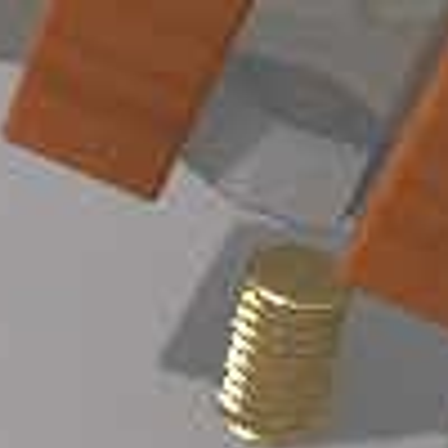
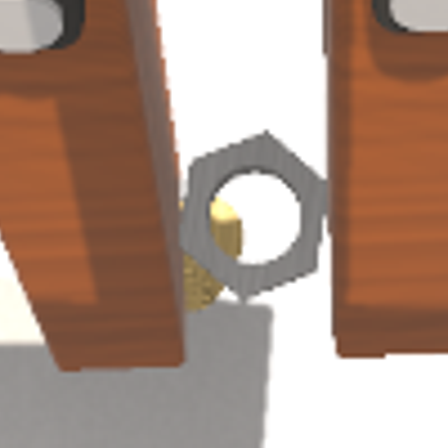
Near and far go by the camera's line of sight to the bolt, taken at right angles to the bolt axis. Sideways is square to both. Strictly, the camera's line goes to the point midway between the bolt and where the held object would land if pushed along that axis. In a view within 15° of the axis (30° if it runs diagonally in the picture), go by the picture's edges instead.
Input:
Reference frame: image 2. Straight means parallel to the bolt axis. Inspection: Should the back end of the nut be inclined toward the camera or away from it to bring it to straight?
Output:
The back end should be inclined 18° away from the camera.

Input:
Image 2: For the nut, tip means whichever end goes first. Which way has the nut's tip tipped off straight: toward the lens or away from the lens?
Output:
Away from the lens, by 18°.

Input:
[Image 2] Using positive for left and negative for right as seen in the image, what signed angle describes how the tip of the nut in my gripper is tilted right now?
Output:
-4°

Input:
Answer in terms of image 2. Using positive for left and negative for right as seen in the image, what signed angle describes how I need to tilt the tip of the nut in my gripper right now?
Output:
4°

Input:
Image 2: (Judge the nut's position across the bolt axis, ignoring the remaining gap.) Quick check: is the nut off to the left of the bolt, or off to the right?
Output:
It's off to the right.

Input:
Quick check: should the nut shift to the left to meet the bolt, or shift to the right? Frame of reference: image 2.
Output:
It should shift to the left.
